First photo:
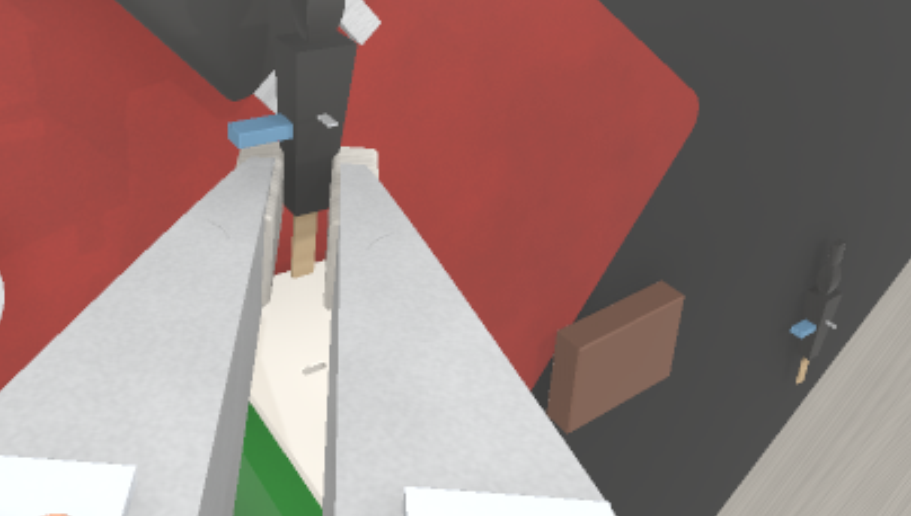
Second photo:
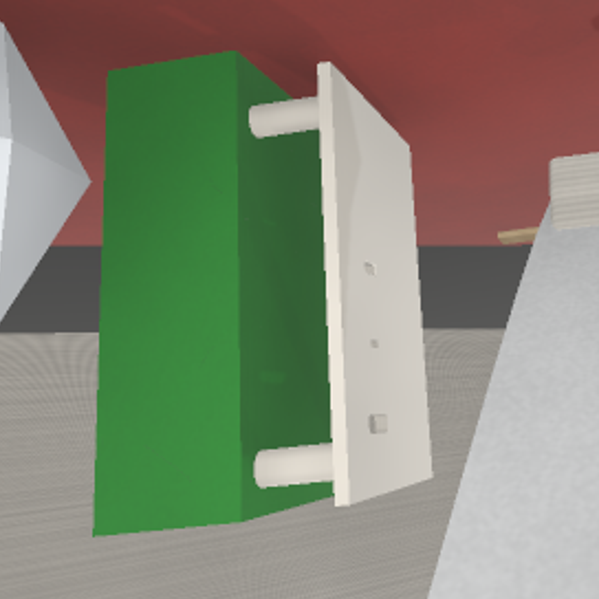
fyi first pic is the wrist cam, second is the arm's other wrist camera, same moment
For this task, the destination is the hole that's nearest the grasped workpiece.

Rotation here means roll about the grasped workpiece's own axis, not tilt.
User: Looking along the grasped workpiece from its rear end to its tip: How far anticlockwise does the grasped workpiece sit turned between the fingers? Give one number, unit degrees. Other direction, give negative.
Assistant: +31
